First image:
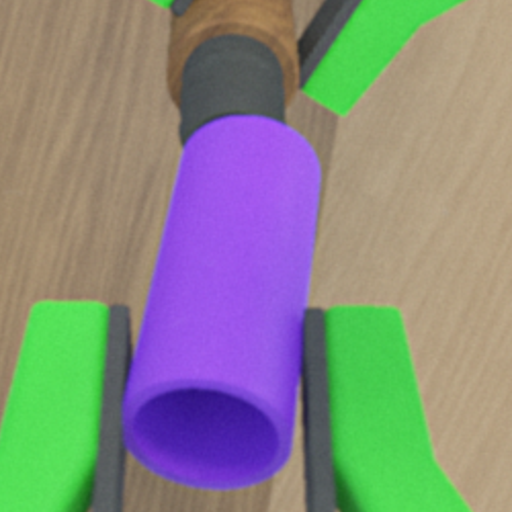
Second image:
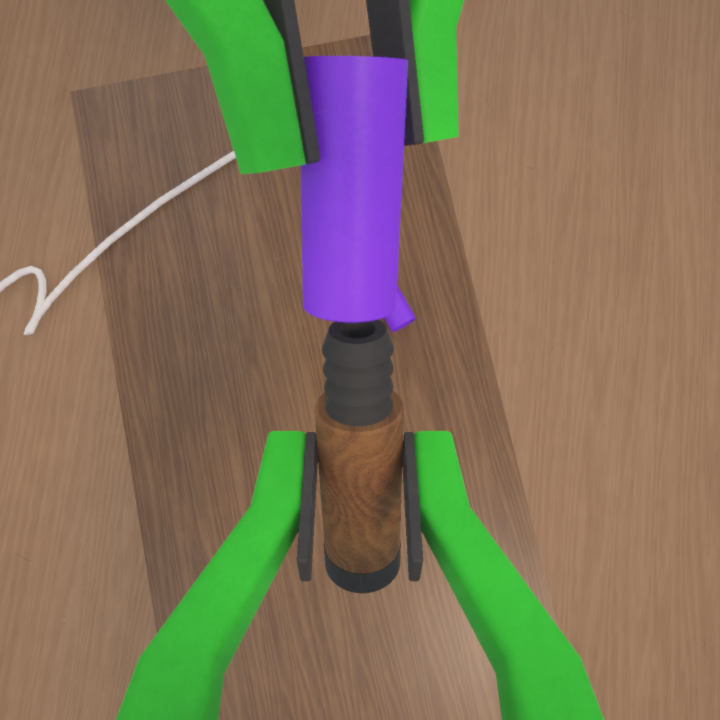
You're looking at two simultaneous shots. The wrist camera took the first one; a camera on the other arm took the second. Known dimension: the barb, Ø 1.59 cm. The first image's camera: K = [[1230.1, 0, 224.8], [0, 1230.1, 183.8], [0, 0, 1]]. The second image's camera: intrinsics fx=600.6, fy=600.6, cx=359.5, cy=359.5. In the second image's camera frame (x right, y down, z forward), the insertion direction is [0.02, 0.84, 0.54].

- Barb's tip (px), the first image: (232, 150)
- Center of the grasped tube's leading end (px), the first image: (249, 170)
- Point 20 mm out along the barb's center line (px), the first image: (233, 234)
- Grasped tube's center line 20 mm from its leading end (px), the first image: (232, 272)
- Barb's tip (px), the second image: (357, 329)
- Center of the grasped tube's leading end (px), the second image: (349, 306)
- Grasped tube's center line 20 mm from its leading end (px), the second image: (351, 208)
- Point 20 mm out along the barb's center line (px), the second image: (355, 240)
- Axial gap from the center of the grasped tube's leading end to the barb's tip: 6.4 mm
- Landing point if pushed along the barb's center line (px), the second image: (350, 333)
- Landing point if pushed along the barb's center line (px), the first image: (249, 145)
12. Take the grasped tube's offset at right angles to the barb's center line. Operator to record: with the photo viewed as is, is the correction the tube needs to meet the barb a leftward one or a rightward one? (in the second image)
Rightward
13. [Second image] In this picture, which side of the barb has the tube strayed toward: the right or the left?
It has strayed toward the left.
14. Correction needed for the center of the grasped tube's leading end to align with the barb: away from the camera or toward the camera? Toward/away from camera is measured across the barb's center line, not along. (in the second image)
Away
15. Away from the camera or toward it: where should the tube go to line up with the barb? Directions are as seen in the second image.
Away from it
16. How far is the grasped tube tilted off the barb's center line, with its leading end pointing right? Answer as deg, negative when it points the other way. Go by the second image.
-2
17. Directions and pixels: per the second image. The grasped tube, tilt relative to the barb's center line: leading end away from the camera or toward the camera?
Toward
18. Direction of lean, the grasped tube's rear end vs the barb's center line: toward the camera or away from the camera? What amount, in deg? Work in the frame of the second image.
9° away
